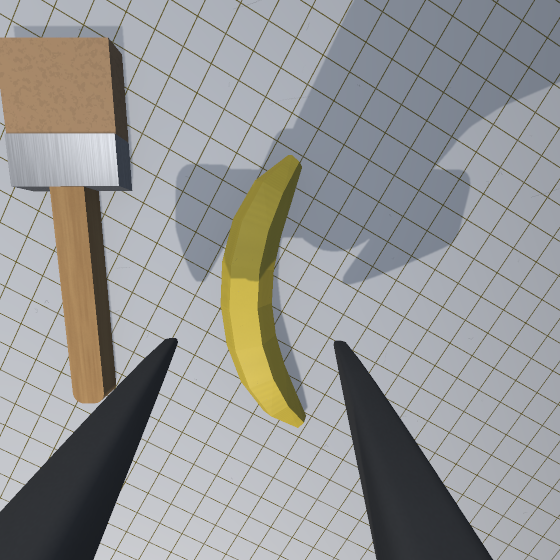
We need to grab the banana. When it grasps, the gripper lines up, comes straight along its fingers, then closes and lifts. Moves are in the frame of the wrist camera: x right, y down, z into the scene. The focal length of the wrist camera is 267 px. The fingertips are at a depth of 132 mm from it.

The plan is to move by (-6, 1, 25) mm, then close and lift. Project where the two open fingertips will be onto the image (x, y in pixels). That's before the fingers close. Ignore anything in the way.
(183, 333) and (315, 335)

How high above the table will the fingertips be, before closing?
8 mm

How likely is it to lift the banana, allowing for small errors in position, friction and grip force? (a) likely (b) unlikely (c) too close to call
a

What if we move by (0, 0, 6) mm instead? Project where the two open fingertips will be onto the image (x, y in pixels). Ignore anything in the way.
(181, 338) and (331, 340)

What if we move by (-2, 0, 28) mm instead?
(192, 329) and (320, 331)

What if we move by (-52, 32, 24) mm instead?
(103, 385) and (235, 387)

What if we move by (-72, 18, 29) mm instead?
(75, 359) and (204, 361)
